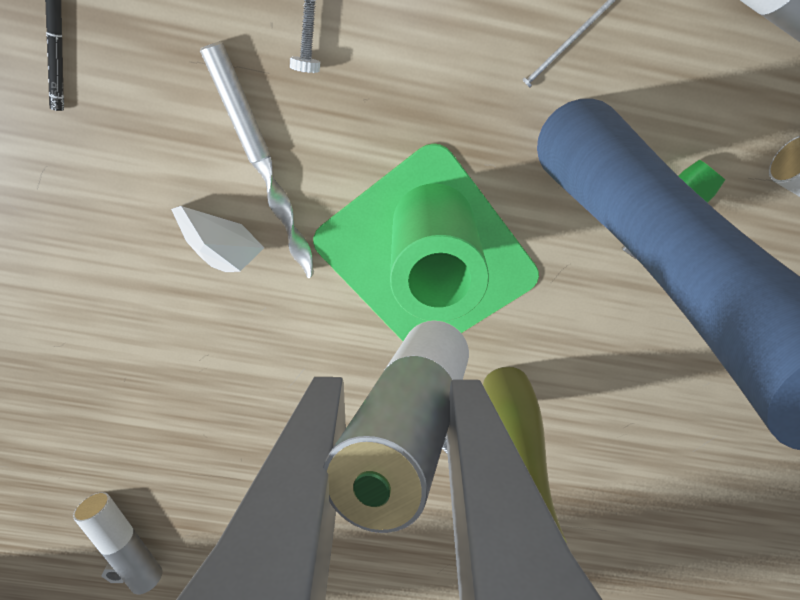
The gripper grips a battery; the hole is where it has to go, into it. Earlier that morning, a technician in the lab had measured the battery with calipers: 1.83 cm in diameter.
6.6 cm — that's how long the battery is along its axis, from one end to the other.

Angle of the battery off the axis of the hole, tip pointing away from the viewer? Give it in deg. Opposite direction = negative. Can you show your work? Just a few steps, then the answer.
Tip at (436, 351)
50 mm back along its center line: (394, 441)
If it were straight, that would be at (448, 500)
The difference has a component of 50.8 px toward the viewer
At about 3.58 px/mm, that's 50.8 / 3.58 = 14.2 mm
Its back end leans asin(14.2 / 50) = 16° that way, so its tip points away from the viewer
Final answer: 16

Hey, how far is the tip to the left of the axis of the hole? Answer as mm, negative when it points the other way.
2.9

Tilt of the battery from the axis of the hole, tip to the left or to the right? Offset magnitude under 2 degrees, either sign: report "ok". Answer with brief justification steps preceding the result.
Tip at (436, 351)
50 mm back along its center line: (394, 441)
If it were straight, that would be at (448, 500)
The difference has a component of 47.0 px to the left
At about 5.1 px/mm, that's 47.0 / 5.1 = 9.2 mm
Its back end leans asin(9.2 / 50) = 11° that way, so its tip points to the right
Final answer: Right

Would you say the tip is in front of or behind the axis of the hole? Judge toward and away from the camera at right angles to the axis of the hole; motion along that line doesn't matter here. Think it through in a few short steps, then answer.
Tip at (436, 351), hole at (439, 280)
Gap along the axis ≈ 25.7 mm
Pushed straight in, it lands at (432, 303)
Its miss has a component of 21.9 px away from the viewer
Scale that way ≈ 2.75 px/mm
Offset = 21.9 / 2.75 = 8.0 mm
Final answer: Behind
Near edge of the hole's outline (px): (436, 252)
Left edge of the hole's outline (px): (408, 283)
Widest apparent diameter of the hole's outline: 63 px
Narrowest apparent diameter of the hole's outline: 54 px
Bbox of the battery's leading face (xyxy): [404, 320, 469, 382]
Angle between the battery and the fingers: 21 degrees
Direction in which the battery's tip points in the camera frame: [0.22, -0.26, 0.94]
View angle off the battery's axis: 22 degrees
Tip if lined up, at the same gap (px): (444, 327)
